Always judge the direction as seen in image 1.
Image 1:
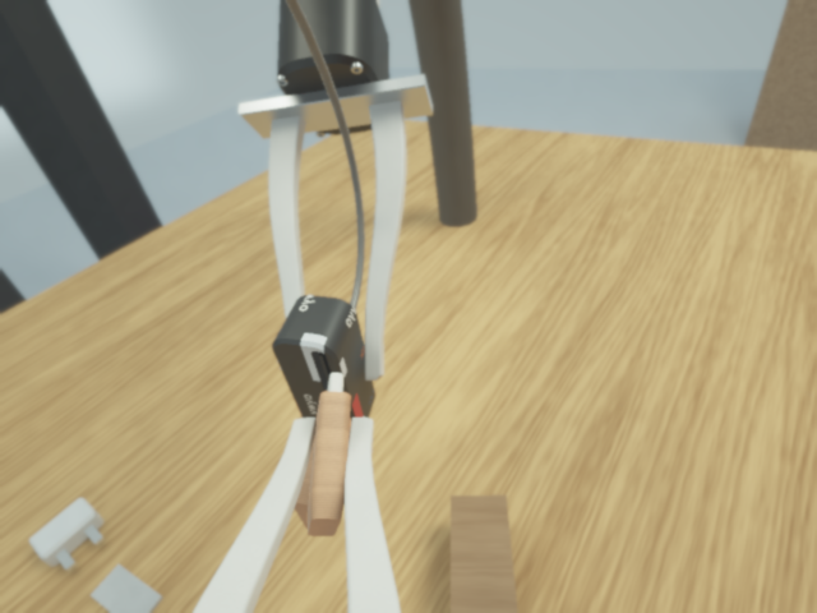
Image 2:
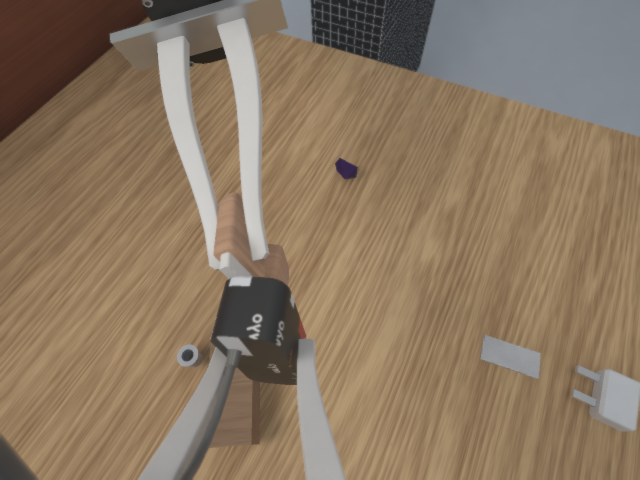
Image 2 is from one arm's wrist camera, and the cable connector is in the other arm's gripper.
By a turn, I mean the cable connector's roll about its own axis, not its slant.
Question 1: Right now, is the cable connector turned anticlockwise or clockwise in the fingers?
clockwise
